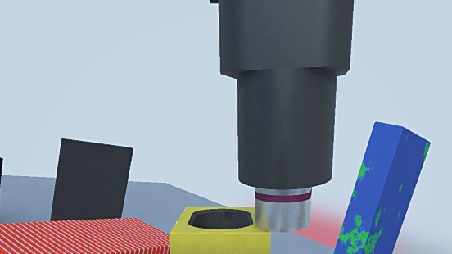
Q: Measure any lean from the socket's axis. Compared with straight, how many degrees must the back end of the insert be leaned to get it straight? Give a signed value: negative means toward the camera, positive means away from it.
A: +4°
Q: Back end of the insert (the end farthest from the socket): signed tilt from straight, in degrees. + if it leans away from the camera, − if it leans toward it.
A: -4°
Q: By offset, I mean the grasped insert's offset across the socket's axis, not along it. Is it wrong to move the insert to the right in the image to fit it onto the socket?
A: Yes
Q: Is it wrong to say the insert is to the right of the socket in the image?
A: No
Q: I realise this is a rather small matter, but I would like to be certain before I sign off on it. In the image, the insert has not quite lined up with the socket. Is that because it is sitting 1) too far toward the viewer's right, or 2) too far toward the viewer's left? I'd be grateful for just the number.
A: 1
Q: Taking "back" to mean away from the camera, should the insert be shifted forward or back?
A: back
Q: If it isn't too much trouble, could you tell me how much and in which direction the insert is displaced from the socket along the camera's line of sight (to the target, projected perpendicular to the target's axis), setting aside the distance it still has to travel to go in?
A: 6 mm toward the camera
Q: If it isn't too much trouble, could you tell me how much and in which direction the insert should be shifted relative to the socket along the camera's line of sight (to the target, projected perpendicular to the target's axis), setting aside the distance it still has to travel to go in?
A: 6 mm away from the camera
